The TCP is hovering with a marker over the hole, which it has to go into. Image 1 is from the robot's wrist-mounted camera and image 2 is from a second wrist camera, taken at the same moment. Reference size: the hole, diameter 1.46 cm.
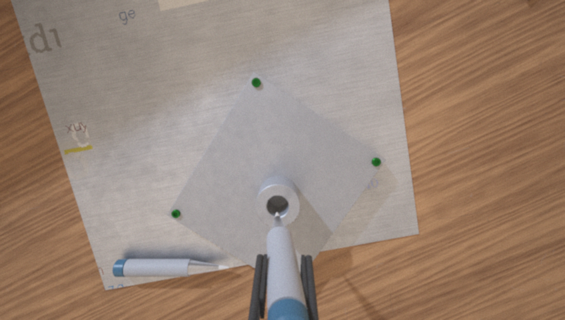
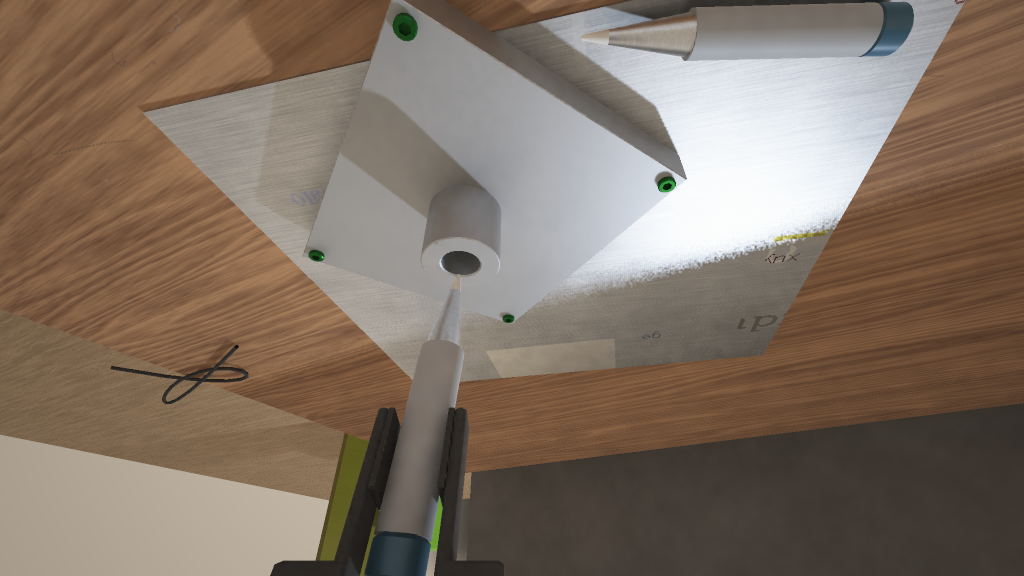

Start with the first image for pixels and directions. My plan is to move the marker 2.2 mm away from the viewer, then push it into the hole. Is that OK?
Not yet. That move goes the wrong way. Swing the marker's rear end 5 degrees to the left and 4 degrees toward the viewer, pivoting on its leading end. Shift the marker 2.2 mm toward the viewer. Then guide it straight in.
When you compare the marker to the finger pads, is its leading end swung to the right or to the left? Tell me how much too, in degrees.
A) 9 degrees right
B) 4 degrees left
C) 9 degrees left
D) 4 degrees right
B
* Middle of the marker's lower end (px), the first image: (277, 213)
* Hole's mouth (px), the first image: (277, 206)
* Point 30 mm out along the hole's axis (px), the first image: (275, 224)
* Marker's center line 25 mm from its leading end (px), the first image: (279, 232)
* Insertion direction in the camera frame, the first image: [0.01, -0.16, 0.99]
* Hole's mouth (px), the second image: (460, 264)
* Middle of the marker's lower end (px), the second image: (458, 275)
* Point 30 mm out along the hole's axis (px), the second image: (453, 334)
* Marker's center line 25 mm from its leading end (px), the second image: (446, 333)
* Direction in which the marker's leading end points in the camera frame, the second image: [0.08, -0.77, 0.63]
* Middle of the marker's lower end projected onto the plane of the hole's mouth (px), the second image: (460, 260)
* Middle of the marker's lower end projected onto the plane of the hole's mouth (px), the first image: (277, 209)
